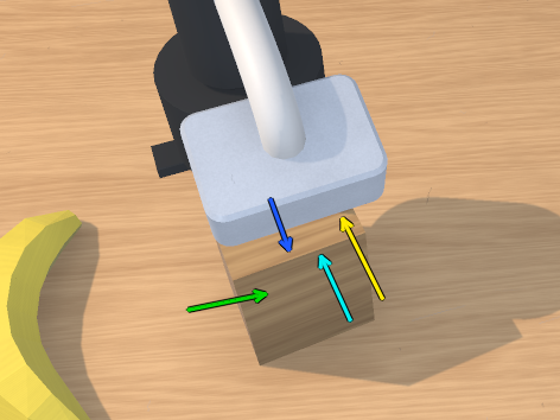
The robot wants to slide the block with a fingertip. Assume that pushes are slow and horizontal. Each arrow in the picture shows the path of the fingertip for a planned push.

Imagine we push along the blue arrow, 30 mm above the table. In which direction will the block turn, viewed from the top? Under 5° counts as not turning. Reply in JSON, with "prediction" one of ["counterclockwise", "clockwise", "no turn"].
{"prediction": "no turn"}

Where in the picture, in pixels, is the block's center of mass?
(292, 260)

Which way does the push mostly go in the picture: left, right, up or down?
down

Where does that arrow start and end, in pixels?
From (270, 199) to (288, 249)
